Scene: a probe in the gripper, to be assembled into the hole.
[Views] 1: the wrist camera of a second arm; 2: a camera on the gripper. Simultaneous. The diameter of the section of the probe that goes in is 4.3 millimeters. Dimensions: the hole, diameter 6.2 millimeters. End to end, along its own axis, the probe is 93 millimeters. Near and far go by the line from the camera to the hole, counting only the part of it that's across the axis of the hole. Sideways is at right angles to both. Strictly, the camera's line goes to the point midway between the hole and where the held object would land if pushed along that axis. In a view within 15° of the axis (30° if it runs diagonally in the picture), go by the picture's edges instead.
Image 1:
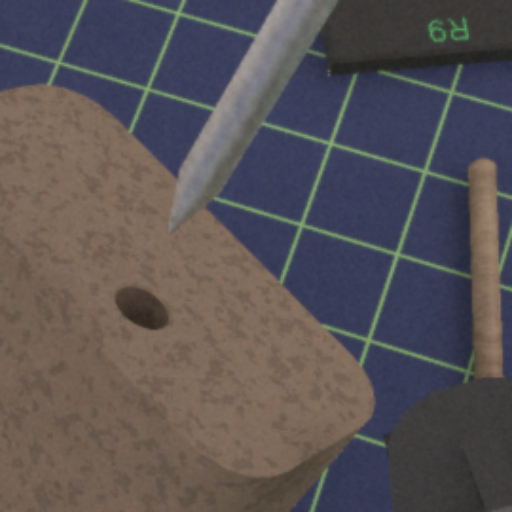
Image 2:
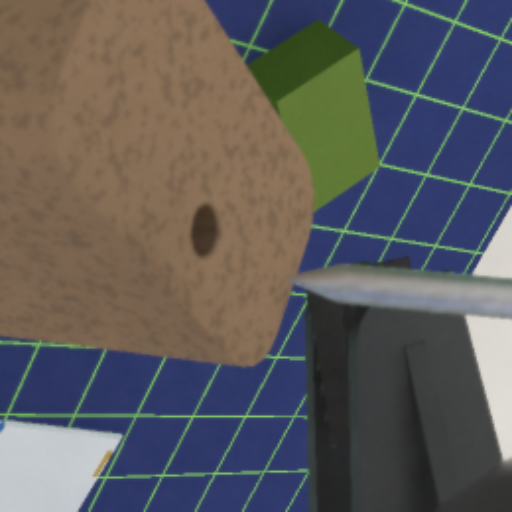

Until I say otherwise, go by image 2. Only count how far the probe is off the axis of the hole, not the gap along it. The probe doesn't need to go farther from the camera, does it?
Yes, it does.

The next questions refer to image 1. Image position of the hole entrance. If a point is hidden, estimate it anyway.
(143, 305)

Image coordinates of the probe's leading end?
(169, 231)

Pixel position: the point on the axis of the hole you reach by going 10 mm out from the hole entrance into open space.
(186, 235)

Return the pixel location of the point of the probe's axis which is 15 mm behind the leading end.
(245, 104)

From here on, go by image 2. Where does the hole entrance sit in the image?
(206, 230)

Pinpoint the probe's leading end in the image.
(289, 278)

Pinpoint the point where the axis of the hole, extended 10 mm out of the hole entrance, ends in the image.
(281, 236)

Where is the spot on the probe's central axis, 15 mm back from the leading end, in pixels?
(413, 289)

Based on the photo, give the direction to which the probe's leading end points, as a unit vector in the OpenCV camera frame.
[-0.88, -0.11, 0.46]

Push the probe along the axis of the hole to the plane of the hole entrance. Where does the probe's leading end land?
(194, 269)

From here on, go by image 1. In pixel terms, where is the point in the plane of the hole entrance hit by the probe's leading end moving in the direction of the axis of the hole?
(115, 321)
